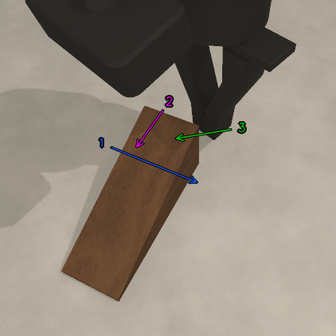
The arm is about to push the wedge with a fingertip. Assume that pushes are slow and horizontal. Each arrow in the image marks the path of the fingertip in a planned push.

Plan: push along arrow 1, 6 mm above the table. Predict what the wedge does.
It slides, and turns clockwise by about 55° (seen from above).
